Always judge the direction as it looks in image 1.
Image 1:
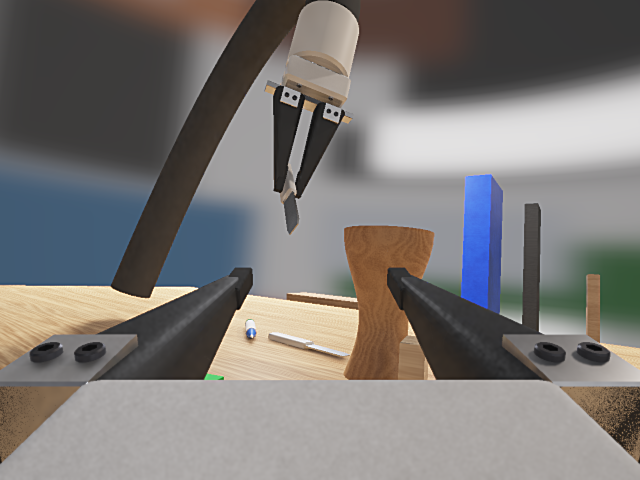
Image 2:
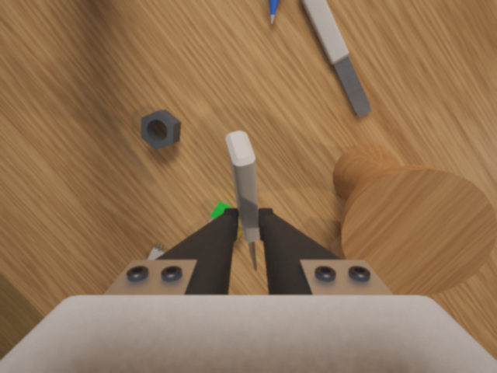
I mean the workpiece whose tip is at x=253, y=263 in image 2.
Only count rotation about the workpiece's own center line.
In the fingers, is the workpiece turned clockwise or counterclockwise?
clockwise

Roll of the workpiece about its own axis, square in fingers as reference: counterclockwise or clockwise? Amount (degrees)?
clockwise, 15°
